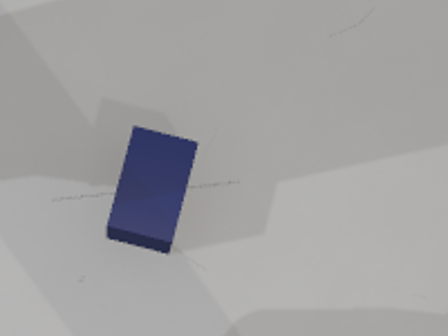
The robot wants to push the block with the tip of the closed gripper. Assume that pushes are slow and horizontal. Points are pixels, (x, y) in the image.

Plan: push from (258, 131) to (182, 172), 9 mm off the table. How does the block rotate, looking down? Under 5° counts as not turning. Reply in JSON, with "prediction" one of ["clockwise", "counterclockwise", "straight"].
{"prediction": "counterclockwise"}
